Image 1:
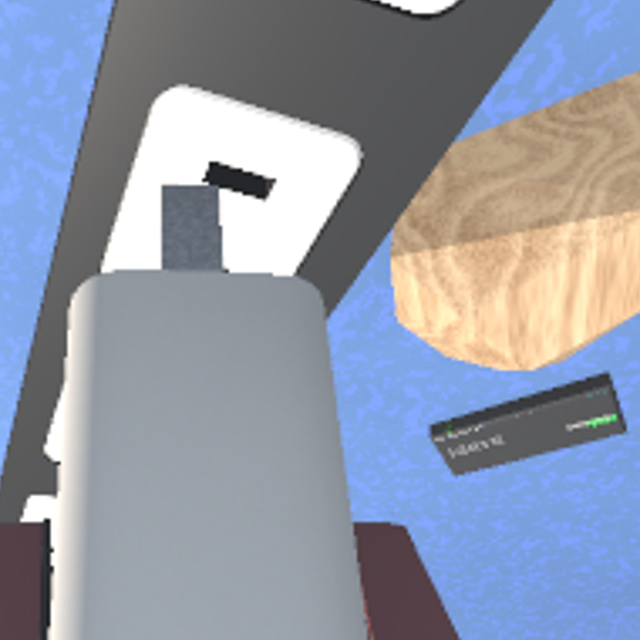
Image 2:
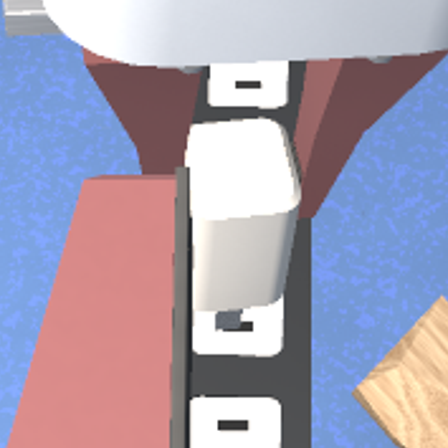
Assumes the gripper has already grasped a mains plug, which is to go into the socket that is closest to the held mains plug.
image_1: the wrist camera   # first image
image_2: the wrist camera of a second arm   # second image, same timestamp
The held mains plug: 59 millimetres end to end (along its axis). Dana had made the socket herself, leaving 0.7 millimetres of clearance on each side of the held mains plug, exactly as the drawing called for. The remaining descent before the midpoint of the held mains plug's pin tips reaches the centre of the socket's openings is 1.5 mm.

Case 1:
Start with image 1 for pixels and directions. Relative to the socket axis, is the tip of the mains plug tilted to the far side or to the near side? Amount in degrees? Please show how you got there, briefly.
If it were straight, the mains plug would be seen about 39° from end-on
It's seen about 41° from end-on
Its rear end leans 41 - 39 = 2° to the far side, so its tip points to the near side
Answer: Near side, 2°
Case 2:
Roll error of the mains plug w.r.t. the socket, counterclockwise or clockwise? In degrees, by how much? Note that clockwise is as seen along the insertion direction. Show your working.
Across its tip, its midline runs from (154, 235) to (208, 237)
Matched to the socket, that would run from (155, 230) to (207, 241)
So it's rolled about 12° counterclockwise
Answer: Counterclockwise, 12°
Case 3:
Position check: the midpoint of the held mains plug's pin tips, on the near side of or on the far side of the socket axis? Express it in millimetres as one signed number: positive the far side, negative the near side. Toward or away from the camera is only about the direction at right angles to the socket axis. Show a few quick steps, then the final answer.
Image 1: tip at (181, 236), socket at (217, 228)
Image 2: tip at (223, 306), socket at (238, 305)
Let g be the gap along the axis, d the offset away from image 1's camera, and s the offset to the right in image 1
s ≈ -4.0 mm
In image 1 it looks 0.9 mm out along the axis: 0.62 g + 0.78 d + 0.03 s = 0.9
In image 2 it looks 0.0 mm out along the axis: 0.52 g - 0.84 d + 0.15 s = 0.0
Solving: g = 1.4 mm, d = 0.2 mm
Answer: 0.2
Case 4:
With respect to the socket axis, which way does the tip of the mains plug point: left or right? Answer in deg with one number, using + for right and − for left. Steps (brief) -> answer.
Tip at (181, 236)
30 mm back along its center line: (186, 449)
If it were straight, that would be at (157, 443)
The difference has a component of 29.6 px right
At about 10.13 px/mm, that's 29.6 / 10.13 = 2.9 mm
Its rear end leans asin(2.9 / 30) = 6° that way, so its tip points left
Answer: -6
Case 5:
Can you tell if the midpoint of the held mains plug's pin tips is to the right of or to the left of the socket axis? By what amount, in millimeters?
Left, 4.0 mm
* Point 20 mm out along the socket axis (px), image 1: (206, 357)
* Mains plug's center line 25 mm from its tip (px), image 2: (229, 251)
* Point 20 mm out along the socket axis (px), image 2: (235, 261)
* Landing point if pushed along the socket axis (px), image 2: (223, 309)
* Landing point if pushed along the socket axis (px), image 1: (182, 227)
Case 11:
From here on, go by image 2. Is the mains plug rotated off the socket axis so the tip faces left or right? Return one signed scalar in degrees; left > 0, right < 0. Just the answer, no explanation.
6
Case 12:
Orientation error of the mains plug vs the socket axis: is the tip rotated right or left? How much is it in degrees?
Left, 6°
